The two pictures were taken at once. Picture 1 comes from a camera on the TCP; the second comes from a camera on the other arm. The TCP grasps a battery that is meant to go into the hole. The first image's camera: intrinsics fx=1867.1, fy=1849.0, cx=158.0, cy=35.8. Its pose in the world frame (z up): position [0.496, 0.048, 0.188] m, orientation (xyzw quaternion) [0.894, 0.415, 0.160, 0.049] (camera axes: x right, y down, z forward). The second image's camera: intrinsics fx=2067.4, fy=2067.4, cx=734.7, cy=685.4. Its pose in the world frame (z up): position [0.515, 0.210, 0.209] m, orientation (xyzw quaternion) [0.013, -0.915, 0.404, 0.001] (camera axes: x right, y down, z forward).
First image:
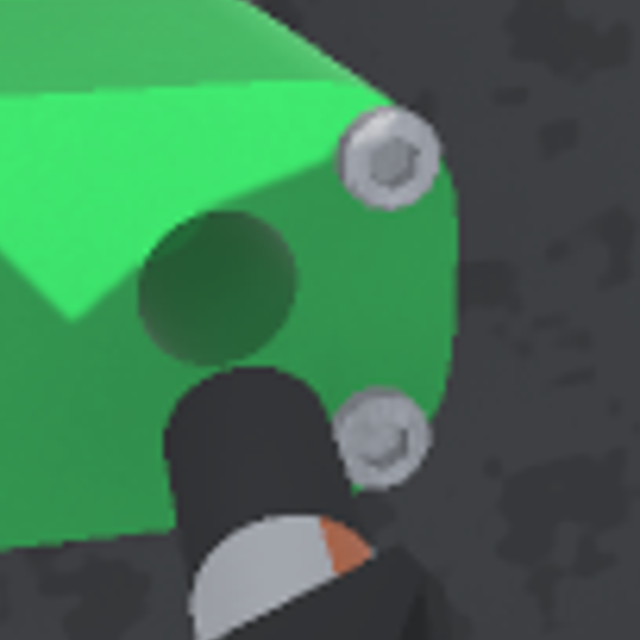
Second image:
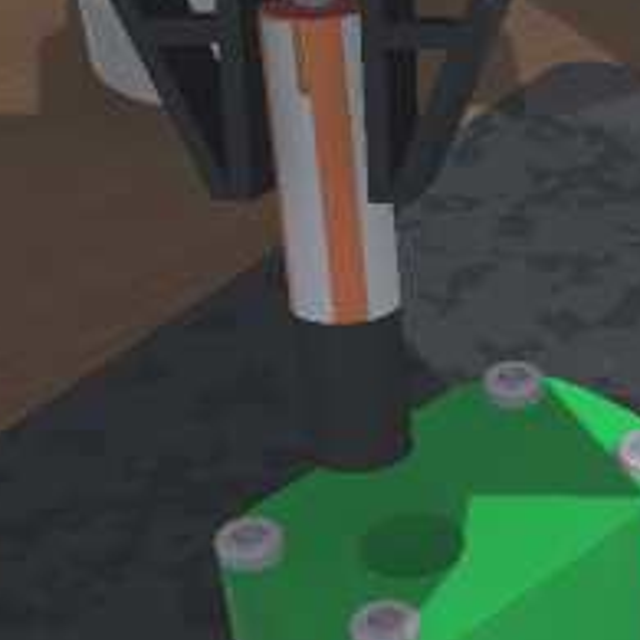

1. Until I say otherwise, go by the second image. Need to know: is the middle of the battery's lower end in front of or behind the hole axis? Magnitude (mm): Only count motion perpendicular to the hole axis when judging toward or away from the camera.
behind, 5 mm

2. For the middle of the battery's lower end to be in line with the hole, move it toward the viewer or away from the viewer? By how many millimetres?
toward, 5 mm

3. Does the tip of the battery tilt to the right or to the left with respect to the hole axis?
left

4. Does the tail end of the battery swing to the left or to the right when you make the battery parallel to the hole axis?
left

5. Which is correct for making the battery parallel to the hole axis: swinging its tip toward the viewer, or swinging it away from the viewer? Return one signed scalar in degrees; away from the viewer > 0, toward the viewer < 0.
11

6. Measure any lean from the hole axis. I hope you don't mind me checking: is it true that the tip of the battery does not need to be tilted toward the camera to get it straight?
Yes
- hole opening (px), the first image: [217, 289]
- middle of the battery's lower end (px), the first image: [246, 434]
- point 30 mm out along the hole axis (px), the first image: [382, 495]
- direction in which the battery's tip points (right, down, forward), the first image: [-0.10, -0.36, 0.93]
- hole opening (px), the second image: [411, 544]
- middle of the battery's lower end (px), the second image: [361, 453]
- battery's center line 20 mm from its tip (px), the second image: [341, 262]
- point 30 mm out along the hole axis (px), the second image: [381, 288]
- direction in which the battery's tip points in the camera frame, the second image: [0.00, 0.86, 0.51]
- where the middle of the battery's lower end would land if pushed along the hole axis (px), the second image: [369, 516]
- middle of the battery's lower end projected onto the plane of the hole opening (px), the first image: [211, 383]
